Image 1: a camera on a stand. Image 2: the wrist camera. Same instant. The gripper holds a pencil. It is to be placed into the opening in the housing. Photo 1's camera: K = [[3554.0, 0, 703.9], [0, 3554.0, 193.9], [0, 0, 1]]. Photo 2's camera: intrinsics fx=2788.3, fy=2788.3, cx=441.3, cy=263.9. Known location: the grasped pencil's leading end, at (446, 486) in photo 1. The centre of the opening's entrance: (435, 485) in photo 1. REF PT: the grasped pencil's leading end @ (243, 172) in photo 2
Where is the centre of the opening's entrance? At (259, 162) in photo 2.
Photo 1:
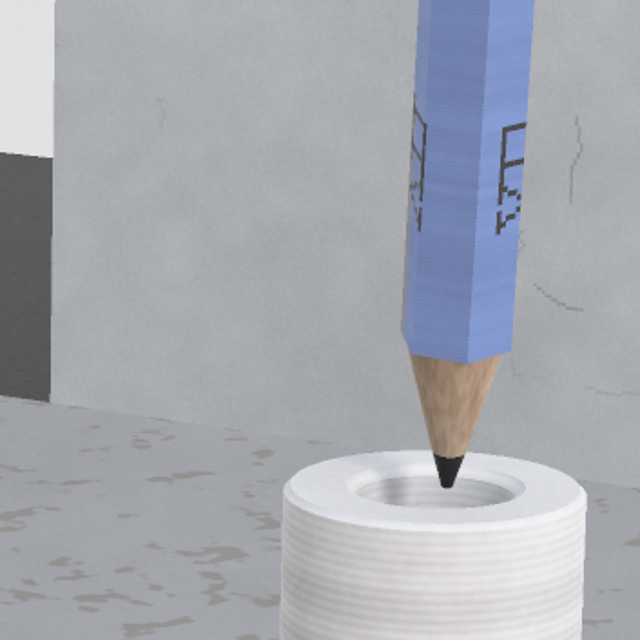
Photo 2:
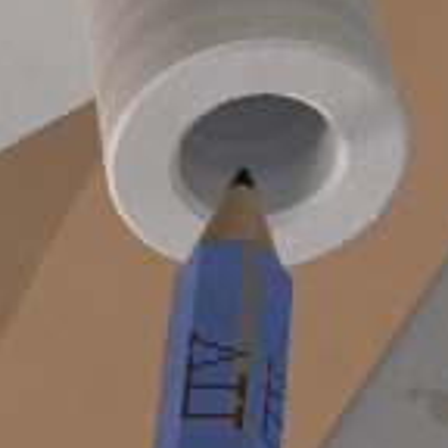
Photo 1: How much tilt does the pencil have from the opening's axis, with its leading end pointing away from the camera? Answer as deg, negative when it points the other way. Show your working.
If it were straight, the pencil would be seen about 75° from end-on
It's seen about 65° from end-on
Its tail end leans 75 - 65 = 10° nearer to the camera, so its leading end points further from the camera
So: 10

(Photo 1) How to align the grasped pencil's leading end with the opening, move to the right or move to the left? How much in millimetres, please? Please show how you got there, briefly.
Leading end at (446, 486), opening at (435, 485)
Gap along the axis ≈ 0.2 mm
Pushed straight in, it lands at (446, 489)
Its miss has a component of 11.0 px to the right
Scale that way ≈ 16.05 px/mm
Offset = 11.0 / 16.05 = 0.7 mm
So: Left, 0.7 mm

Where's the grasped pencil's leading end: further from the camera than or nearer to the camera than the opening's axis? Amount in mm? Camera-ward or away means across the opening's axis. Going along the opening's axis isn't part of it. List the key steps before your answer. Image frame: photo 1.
Photo 1: leading end at (446, 486), opening at (435, 485)
Photo 2: leading end at (243, 172), opening at (259, 162)
Let g be the gap along the axis, d the offset away from photo 1's camera, and s the offset to the right in photo 1
s ≈ 0.7 mm
In photo 1 it looks 0.0 mm out along the axis: 0.97 g + 0.25 d = 0.0
In photo 2 it looks -1.1 mm across the axis (right is positive): 0.94 d - 0.34 s = -1.1
Solving: g = 0.2 mm, d = -0.9 mm
So: Nearer, 0.9 mm

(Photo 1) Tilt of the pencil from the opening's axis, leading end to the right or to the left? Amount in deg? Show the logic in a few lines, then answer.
Leading end at (446, 486)
20 mm back along its center line: (465, 186)
If it were straight, that would be at (456, 169)
The difference has a component of 8.9 px to the right
At about 16.46 px/mm, that's 8.9 / 16.46 = 0.5 mm
Its tail end leans asin(0.5 / 20) = 1° that way, so its leading end points to the left
So: Left, 1 degree

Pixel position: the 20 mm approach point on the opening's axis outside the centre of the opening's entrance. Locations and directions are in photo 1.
(445, 170)

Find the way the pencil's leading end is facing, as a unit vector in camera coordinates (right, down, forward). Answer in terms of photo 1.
[-0.08, 0.93, 0.35]

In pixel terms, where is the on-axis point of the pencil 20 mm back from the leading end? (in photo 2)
(221, 398)

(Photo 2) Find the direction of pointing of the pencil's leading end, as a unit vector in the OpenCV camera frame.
[0.01, -0.67, 0.75]

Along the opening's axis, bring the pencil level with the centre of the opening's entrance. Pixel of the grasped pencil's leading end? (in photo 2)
(243, 170)

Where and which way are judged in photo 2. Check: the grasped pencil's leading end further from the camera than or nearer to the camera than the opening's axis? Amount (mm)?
Further, 0.4 mm

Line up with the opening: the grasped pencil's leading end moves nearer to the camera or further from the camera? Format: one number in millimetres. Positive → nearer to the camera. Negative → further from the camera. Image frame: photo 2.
0.4
